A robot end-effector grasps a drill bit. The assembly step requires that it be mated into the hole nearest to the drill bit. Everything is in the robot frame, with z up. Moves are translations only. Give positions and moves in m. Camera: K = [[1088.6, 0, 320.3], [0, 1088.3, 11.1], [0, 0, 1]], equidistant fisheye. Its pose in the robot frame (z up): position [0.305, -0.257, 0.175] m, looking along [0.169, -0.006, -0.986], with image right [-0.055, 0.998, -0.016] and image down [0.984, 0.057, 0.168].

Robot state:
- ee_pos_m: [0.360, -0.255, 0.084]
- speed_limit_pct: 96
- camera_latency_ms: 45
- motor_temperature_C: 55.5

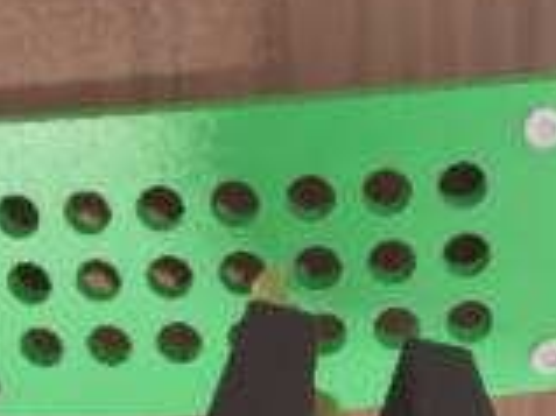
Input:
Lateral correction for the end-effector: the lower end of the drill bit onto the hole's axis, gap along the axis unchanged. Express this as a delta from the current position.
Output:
[0.000, -0.003, 0.000]

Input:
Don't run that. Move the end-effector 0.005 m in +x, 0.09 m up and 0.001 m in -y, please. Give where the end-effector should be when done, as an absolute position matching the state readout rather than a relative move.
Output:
[0.365, -0.256, 0.174]
